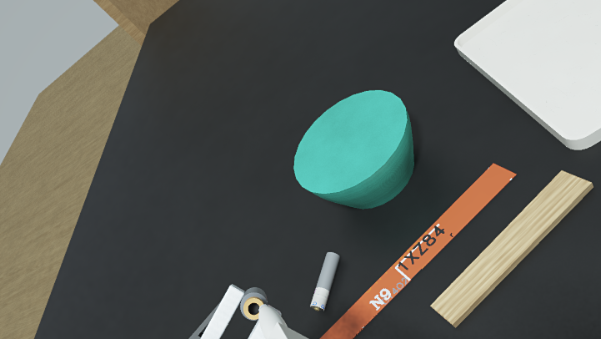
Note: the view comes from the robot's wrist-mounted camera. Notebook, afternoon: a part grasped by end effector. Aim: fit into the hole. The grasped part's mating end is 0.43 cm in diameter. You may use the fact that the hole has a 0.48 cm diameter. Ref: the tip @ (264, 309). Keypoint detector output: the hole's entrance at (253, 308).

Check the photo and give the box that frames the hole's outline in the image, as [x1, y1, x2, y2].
[247, 302, 259, 315]

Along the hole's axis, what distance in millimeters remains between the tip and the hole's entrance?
Unclear from nearly end-on: probably 0 to 14 mm. A side view would help.

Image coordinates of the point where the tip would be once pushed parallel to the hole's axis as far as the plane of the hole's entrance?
(264, 308)

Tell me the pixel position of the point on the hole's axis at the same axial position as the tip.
(253, 309)

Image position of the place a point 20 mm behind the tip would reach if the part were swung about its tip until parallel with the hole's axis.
(264, 317)

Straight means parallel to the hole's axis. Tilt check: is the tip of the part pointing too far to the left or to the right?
left

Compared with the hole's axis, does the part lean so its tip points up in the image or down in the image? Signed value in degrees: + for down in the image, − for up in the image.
-6

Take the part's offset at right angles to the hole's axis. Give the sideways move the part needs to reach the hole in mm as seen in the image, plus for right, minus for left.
-4.1 mm

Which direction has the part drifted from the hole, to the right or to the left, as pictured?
It has drifted to the right.
